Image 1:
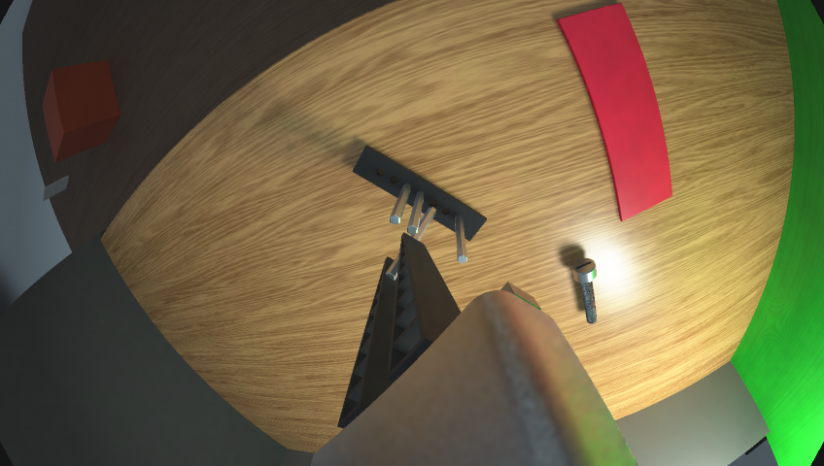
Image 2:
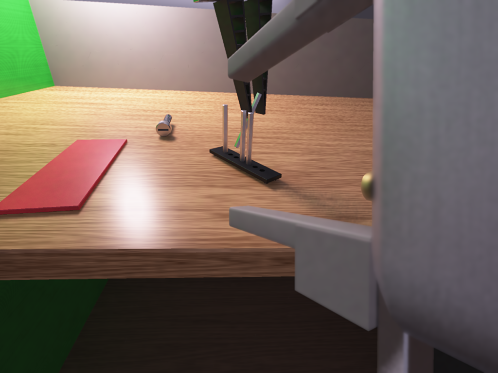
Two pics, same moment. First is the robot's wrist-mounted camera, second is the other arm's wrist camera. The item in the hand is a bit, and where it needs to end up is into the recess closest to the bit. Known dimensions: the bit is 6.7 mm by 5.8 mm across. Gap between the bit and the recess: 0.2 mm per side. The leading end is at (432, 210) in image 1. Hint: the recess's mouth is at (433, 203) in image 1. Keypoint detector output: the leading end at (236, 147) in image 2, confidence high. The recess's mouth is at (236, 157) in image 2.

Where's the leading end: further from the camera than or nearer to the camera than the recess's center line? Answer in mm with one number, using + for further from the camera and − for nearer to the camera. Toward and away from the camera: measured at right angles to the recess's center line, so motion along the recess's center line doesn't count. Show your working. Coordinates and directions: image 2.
Image 2: leading end at (236, 147), recess at (236, 157)
Image 1: leading end at (432, 210), recess at (433, 203)
Let g be the gap along the axis, d the offset away from image 2's camera, and s the offset to the right in image 2
s ≈ 0.0 mm
In image 2 it looks 12.6 mm out along the axis: 0.92 g + 0.38 d = 12.6
In image 1 it looks 5.0 mm out along the axis: 0.36 g + 0.85 d + 0.37 s = 5.0
Solving: g = 13.7 mm, d = 0.1 mm
Answer: +0.1
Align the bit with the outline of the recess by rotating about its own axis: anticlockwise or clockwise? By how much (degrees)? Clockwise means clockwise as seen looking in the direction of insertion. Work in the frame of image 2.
Can't tell exactly from this view: probably between 2° clockwise and 27° anticlockwise. A closer look or another angle would help.
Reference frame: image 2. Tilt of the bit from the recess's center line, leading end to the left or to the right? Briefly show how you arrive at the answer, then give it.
Leading end at (236, 147)
50 mm back along its center line: (253, 108)
If it were straight, that would be at (237, 105)
The difference has a component of 16.3 px to the right
At about 0.87 px/mm, that's 16.3 / 0.87 = 18.7 mm
Its tail end leans asin(18.7 / 50) = 22° that way, so its leading end points to the left
Answer: Left
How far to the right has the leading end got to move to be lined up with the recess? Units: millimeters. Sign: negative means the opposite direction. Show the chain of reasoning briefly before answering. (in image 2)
Leading end at (236, 147), recess at (236, 157)
Gap along the axis ≈ 13.5 mm
Pushed straight in, it lands at (236, 157)
Its miss has a component of 0.0 px to the left
Scale that way ≈ 0.8 px/mm
Offset = 0.0 / 0.8 = 0.0 mm
Answer: 0.0
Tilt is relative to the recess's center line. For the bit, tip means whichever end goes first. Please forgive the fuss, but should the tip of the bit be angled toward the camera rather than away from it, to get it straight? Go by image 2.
No
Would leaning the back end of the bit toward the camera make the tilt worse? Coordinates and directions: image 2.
No
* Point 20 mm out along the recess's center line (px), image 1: (432, 213)
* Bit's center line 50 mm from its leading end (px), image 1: (403, 256)
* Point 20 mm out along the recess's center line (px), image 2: (236, 142)
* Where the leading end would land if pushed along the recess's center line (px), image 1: (433, 203)
